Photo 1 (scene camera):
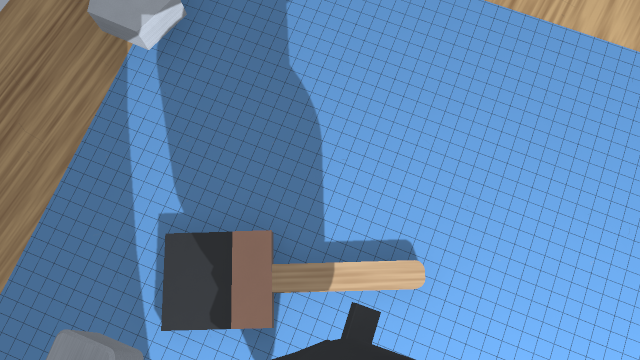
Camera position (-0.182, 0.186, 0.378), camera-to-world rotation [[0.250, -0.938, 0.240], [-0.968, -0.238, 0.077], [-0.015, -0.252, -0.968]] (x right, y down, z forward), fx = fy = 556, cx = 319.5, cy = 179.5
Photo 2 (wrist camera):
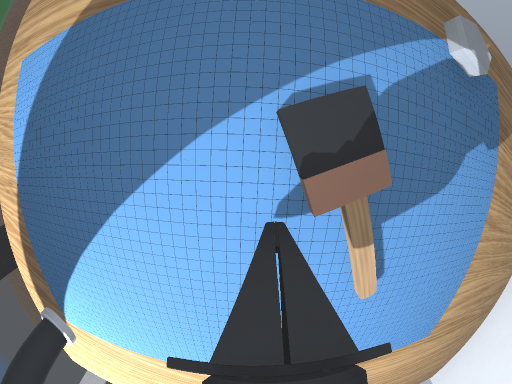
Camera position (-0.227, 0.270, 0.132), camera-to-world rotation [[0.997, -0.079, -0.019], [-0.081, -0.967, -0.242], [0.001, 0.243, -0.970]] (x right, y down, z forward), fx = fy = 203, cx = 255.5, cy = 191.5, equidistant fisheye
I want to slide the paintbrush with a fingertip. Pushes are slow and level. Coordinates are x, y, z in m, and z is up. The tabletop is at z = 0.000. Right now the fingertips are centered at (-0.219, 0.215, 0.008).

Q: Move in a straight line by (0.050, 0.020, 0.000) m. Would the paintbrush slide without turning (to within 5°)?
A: Yes

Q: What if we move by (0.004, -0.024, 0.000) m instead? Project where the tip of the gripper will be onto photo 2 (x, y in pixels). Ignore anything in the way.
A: (281, 254)

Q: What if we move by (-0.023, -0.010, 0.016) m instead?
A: (240, 252)

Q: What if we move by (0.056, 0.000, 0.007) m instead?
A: (355, 220)
